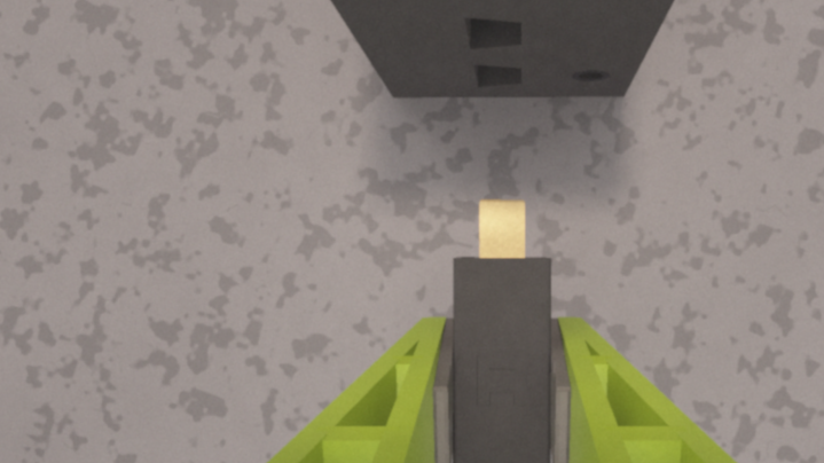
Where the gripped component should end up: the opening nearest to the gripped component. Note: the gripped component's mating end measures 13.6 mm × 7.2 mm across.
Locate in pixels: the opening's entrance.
x=494, y=34
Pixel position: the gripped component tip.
x=502, y=201
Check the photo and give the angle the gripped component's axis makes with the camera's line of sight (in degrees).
86
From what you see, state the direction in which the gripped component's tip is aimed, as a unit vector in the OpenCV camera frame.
[0.00, -1.00, -0.03]
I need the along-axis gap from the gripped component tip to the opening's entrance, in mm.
26.7
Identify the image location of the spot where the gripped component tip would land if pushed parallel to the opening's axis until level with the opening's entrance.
x=502, y=42
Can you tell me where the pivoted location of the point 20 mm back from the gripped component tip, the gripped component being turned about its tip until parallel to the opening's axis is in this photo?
x=502, y=322
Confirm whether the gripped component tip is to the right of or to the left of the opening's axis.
Right
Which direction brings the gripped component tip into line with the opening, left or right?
Left
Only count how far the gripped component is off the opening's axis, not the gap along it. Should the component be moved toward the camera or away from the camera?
toward the camera
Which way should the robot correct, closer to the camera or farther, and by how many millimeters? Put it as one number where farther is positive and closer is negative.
-4.3 mm
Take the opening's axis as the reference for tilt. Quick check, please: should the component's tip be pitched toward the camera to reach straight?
No
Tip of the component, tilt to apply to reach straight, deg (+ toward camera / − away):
-3°
